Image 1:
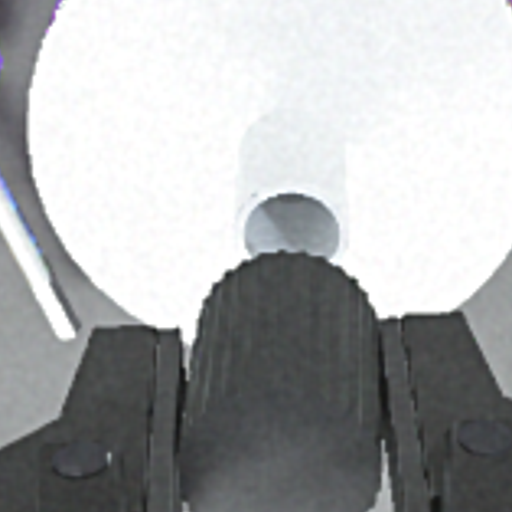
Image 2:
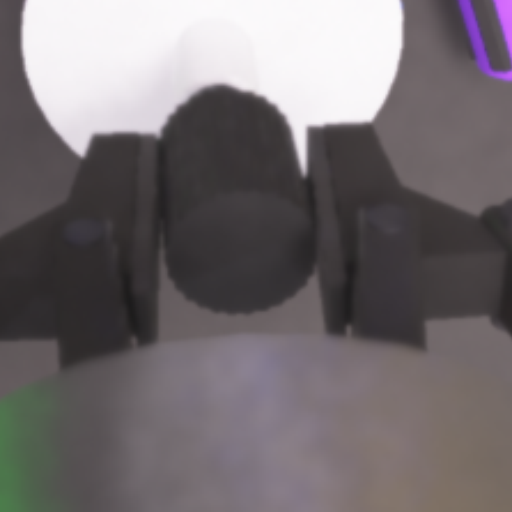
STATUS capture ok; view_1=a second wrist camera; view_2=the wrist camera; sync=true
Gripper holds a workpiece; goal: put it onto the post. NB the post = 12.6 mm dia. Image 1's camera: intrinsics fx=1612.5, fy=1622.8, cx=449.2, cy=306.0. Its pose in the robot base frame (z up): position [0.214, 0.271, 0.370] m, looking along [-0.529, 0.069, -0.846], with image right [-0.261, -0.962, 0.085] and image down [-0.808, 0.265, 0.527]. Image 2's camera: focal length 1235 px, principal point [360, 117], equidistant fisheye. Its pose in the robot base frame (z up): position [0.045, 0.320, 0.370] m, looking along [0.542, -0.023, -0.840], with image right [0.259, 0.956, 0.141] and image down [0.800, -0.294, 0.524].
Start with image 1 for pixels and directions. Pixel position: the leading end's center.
[288, 329]
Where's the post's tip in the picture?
[291, 236]
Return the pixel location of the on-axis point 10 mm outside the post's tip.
[291, 285]
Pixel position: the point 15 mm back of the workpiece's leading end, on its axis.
[282, 418]
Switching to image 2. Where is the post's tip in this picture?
[218, 114]
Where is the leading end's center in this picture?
[225, 147]
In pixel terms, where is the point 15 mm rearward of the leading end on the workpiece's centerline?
[236, 214]
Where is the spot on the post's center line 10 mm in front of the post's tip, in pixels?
[222, 153]
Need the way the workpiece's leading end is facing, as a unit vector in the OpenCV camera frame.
[-0.18, -0.52, 0.84]
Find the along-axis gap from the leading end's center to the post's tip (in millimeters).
13.3
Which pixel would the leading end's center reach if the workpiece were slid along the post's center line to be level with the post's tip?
[221, 95]
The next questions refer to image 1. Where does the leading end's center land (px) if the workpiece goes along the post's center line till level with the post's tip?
[288, 262]
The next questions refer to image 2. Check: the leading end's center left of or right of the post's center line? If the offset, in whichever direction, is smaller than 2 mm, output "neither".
neither
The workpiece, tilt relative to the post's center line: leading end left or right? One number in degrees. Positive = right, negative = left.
-2
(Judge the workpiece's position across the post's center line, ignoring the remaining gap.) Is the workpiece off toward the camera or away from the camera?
toward the camera
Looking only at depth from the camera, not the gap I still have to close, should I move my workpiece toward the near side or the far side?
Toward the far side.
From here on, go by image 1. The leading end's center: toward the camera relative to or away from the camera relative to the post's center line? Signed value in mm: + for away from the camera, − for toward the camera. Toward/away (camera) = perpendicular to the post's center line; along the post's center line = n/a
3.2
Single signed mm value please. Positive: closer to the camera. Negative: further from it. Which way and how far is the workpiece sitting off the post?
-3.2
